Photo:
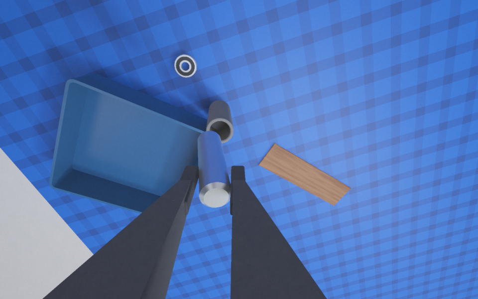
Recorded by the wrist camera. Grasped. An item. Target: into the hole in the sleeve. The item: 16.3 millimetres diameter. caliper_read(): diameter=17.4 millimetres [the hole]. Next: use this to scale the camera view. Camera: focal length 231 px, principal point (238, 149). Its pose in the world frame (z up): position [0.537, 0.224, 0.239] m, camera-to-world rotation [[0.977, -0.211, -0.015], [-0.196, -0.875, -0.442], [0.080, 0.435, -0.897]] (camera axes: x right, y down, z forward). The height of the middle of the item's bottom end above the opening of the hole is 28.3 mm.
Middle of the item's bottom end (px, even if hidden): (209, 139)
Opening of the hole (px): (219, 131)
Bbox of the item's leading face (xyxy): [200, 132, 217, 147]
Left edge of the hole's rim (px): (209, 130)
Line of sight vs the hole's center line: 21°
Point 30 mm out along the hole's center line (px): (220, 146)
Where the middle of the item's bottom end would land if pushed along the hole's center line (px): (210, 126)
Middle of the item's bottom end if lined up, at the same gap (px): (220, 145)
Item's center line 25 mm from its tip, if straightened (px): (207, 156)
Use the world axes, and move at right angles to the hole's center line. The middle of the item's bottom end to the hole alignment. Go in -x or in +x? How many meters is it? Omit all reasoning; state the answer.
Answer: +x, 0.006 m
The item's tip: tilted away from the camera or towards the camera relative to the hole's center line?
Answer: Towards
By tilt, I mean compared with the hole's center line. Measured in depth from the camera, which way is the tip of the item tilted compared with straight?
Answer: Toward the camera
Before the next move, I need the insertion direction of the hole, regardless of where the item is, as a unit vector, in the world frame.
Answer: [0.00, 0.00, -1.00]
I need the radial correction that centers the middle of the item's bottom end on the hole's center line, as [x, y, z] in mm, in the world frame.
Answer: [6.5, -6.2, 0.0]
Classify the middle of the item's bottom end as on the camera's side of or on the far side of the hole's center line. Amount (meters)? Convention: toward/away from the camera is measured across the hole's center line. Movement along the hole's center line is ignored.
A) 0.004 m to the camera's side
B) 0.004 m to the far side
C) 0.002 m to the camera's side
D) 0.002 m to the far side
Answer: A
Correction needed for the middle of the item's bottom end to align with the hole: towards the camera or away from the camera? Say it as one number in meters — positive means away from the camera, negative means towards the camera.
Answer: +0.004
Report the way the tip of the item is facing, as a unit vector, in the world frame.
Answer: [-0.07, 0.10, -0.99]
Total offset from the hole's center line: 0.009 m
